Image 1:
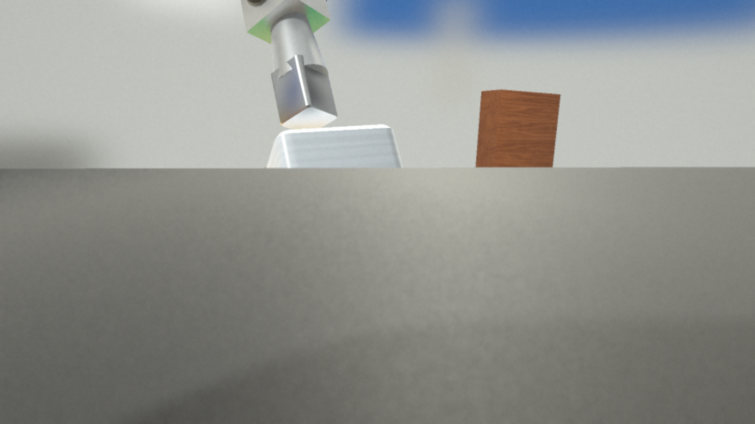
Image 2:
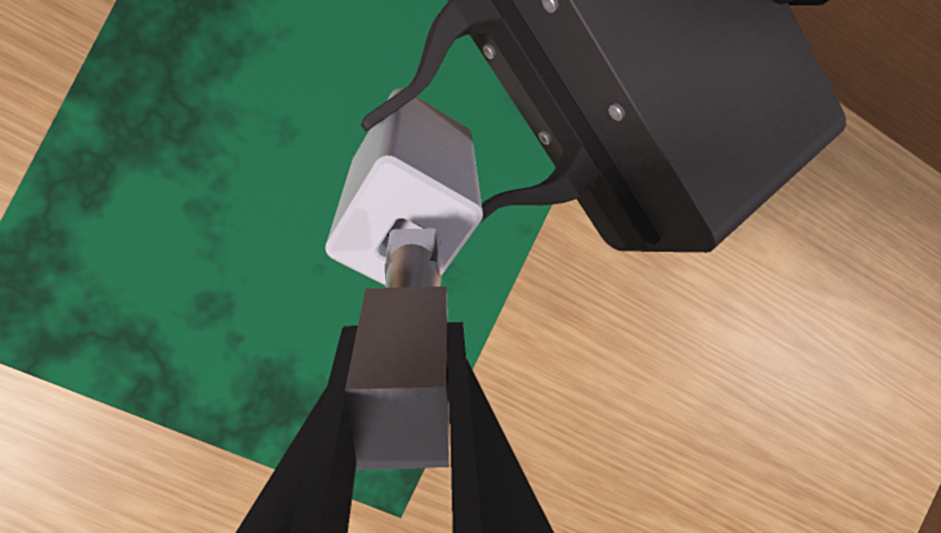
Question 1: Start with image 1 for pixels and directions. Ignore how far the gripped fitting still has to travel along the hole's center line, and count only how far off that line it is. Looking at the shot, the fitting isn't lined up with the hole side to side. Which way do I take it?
Left
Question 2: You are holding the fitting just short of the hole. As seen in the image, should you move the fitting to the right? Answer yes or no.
No
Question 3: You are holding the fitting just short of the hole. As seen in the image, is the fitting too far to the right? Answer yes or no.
Yes
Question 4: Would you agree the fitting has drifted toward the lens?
Yes
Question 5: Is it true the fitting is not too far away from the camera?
Yes
